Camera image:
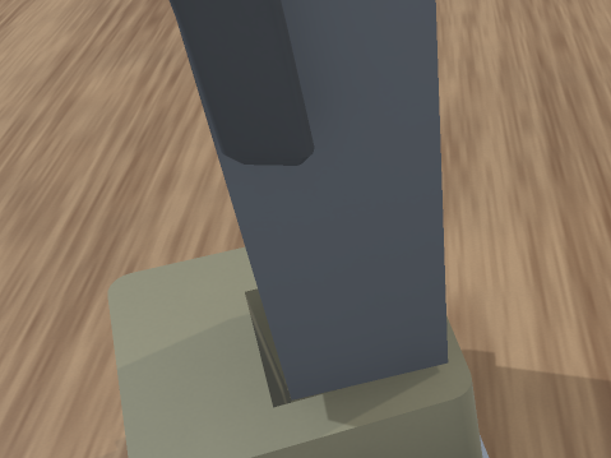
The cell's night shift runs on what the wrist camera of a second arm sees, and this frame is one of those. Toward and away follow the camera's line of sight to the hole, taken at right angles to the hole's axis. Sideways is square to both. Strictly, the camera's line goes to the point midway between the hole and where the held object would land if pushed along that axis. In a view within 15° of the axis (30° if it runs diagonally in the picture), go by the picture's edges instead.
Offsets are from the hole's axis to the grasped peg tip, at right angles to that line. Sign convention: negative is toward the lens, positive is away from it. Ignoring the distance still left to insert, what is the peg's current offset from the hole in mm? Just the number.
-4
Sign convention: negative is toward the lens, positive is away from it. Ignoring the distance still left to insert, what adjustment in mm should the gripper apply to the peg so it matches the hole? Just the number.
4
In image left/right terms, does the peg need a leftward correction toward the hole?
Yes
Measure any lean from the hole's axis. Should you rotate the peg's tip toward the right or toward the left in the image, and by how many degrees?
Toward the right, 4.5°
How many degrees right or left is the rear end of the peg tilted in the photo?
4.5° right.
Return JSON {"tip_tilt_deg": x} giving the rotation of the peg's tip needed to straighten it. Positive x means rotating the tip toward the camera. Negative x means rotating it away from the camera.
{"tip_tilt_deg": 2.8}
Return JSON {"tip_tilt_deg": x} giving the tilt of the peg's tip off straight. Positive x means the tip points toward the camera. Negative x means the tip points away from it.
{"tip_tilt_deg": -2.8}
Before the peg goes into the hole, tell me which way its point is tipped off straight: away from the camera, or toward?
Away
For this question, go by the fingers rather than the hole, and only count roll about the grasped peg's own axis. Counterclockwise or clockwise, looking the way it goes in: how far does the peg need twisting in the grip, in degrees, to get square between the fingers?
clockwise, 18.9 degrees
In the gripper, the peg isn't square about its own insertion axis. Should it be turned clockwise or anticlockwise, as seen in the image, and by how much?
clockwise, 18.9°
